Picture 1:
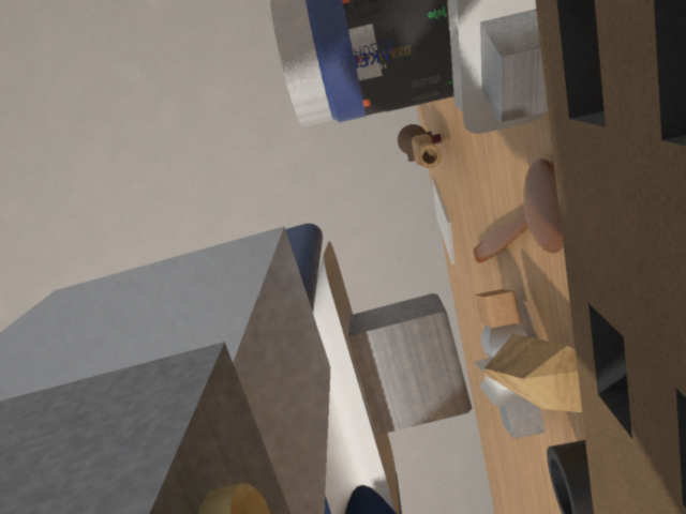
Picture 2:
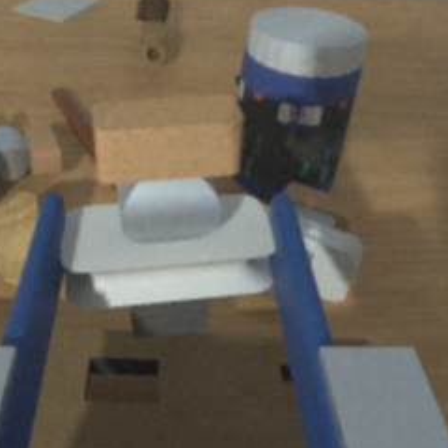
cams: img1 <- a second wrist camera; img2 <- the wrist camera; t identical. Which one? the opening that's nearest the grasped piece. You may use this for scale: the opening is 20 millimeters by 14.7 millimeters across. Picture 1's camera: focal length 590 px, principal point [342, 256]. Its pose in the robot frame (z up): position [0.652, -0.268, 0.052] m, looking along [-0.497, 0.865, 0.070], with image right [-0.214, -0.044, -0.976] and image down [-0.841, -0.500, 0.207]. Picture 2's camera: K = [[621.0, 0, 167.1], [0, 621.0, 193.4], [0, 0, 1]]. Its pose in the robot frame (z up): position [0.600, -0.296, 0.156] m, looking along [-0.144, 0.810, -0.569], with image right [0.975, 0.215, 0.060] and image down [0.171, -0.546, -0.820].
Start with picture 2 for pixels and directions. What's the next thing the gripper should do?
Tilt the grasped piece's tail end 3° to the right, pivoting on its tip. Roll it 8° clockwise, as seen from its tail end. Shift the grasped piece 11 mm to the left and 1 mm further from the camera. Then slide it straight in.
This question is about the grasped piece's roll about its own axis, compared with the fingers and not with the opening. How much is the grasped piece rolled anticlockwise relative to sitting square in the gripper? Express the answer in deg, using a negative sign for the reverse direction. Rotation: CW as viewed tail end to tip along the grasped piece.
8
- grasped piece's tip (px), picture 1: [454, 349]
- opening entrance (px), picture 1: [609, 368]
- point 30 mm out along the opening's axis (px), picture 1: [444, 400]
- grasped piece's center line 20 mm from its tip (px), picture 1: [345, 376]
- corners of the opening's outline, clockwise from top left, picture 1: [588, 302], [623, 336], [632, 439], [597, 394]
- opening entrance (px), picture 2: [122, 379]
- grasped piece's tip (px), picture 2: [167, 315]
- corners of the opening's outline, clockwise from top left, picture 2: [89, 356], [159, 359], [158, 403], [83, 400]
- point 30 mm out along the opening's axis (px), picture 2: [125, 300]
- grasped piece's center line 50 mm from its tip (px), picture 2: [166, 141]
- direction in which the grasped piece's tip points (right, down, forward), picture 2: [0.00, 0.82, 0.57]
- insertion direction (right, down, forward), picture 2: [-0.06, 0.82, 0.57]
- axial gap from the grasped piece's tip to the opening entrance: 27 mm
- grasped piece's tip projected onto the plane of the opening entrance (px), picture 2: [161, 384]
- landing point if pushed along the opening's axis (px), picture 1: [607, 318]
